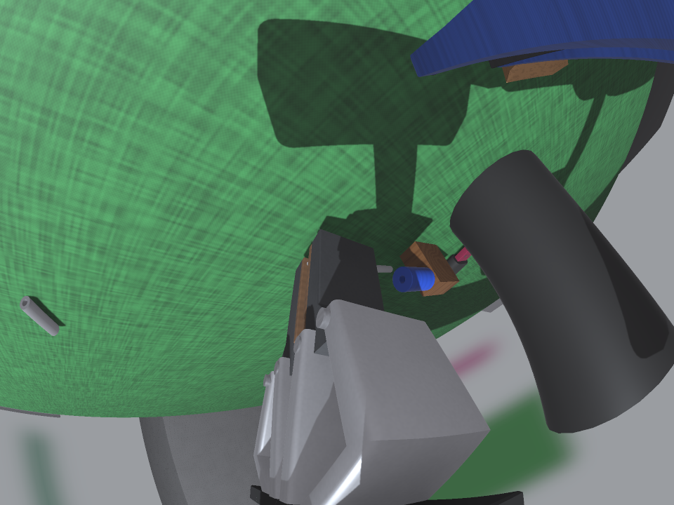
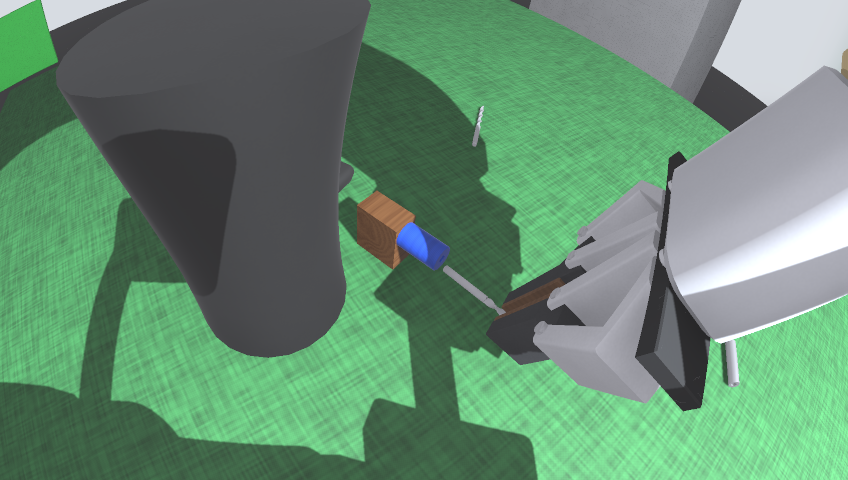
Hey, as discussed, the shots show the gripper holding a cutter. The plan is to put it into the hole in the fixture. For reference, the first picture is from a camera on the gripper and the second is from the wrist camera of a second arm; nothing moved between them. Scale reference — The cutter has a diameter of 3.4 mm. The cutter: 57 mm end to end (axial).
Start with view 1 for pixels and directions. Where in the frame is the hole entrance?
[401, 279]

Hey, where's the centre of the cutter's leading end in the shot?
[390, 269]

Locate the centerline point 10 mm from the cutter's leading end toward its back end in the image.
[380, 268]

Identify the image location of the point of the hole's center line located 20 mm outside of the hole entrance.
[374, 279]

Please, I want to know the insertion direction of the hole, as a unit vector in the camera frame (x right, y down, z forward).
[0.77, 0.06, 0.64]

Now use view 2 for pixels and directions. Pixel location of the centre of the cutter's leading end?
[444, 267]

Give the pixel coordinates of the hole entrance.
[442, 259]

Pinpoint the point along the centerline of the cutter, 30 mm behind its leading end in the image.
[493, 306]

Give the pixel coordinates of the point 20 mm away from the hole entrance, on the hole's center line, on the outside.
[478, 283]

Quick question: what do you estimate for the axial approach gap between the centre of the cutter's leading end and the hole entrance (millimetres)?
1.5 mm

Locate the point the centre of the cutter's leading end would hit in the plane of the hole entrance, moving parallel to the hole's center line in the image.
[442, 266]

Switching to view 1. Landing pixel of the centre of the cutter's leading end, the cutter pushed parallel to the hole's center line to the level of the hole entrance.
[392, 269]

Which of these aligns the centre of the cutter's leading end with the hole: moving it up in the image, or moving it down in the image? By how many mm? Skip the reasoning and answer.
down, 5.0 mm

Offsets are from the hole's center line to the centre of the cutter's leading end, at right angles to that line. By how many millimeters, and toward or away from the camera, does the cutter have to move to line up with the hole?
6.5 mm toward the camera.

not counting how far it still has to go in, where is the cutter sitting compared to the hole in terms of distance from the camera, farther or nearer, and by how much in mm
farther, 6.5 mm

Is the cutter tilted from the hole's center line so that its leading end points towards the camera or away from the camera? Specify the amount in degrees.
away, 10°

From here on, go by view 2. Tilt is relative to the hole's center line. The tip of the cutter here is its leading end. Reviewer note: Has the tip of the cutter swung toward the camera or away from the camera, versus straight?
The tip has swung 10° away from the camera.

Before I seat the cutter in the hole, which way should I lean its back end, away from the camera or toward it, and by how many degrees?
Away from the camera, by 10 degrees.
